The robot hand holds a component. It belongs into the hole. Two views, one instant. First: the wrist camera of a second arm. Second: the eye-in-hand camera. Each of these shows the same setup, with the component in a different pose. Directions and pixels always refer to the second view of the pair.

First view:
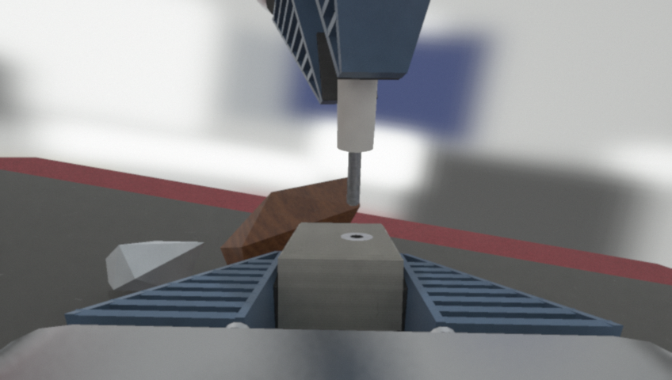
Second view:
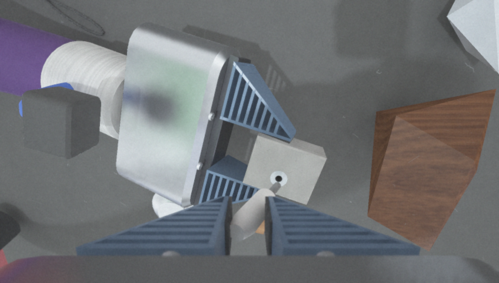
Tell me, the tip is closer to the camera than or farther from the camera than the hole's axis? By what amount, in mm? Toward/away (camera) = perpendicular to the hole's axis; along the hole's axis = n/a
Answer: 1 mm closer

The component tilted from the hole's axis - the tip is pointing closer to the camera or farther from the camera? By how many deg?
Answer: 3.2° farther

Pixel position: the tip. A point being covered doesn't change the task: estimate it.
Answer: [277, 184]

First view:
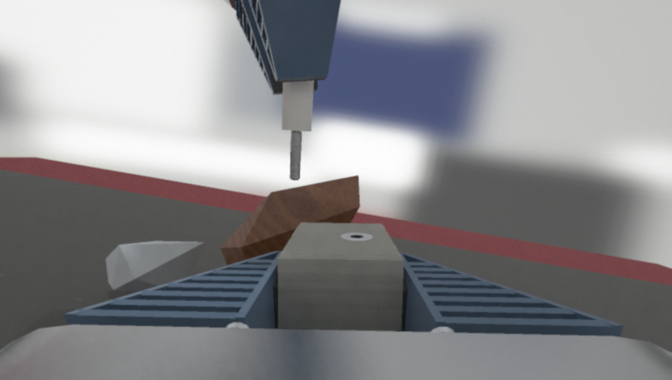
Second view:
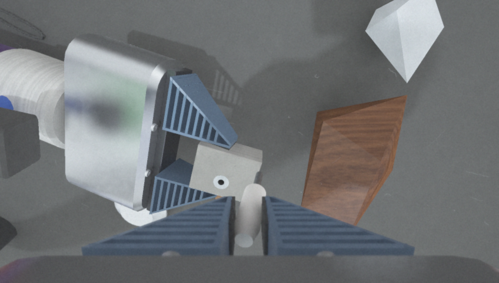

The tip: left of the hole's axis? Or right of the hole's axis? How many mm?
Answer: 21 mm right

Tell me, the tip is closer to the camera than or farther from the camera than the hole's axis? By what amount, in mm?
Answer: 21 mm closer

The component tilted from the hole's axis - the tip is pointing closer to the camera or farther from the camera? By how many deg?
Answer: 2.5° closer

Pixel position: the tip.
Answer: [259, 174]

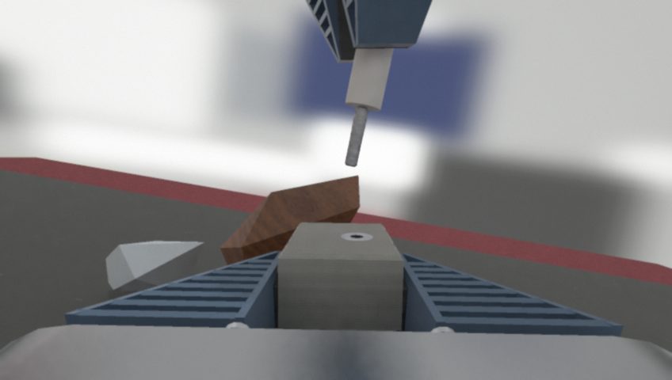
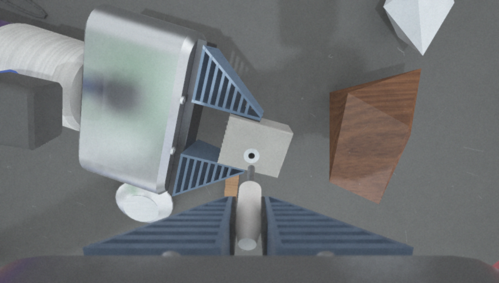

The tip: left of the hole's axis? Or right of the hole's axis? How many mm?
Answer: 1 mm left

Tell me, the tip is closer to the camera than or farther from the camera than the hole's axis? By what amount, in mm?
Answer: 3 mm closer

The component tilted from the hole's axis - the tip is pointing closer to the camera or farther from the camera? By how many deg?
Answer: 9.8° closer

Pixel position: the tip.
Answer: [251, 167]

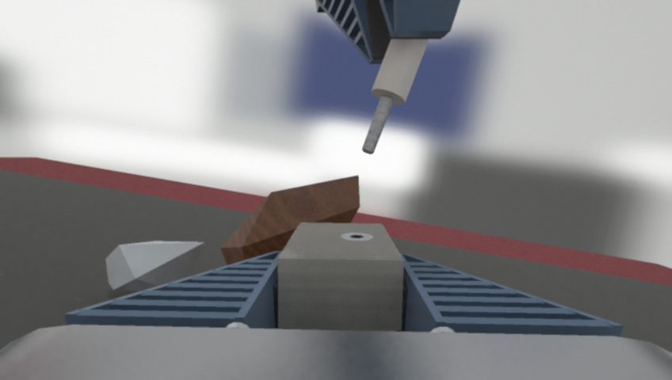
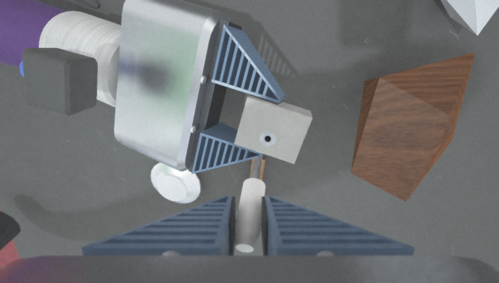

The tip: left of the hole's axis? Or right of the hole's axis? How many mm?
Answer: 2 mm left

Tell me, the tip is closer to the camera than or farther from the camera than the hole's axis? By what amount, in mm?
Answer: 2 mm farther

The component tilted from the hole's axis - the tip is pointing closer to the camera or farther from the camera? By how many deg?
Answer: 20.2° closer

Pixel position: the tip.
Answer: [258, 158]

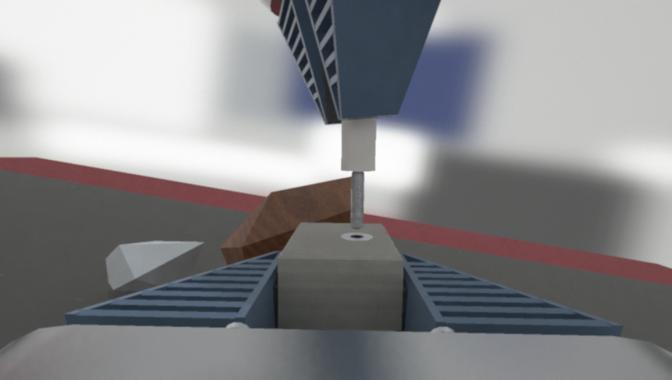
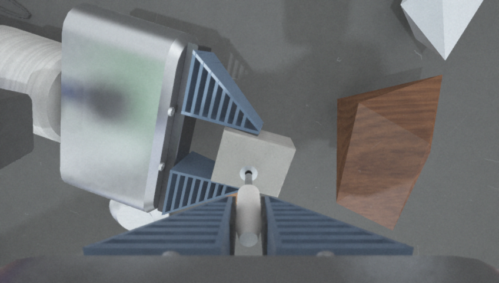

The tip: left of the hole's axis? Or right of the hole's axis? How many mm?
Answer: 0 mm

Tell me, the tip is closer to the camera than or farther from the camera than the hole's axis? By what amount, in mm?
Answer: 0 mm

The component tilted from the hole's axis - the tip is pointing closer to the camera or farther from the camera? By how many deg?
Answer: 0.0°

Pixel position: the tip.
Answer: [248, 175]
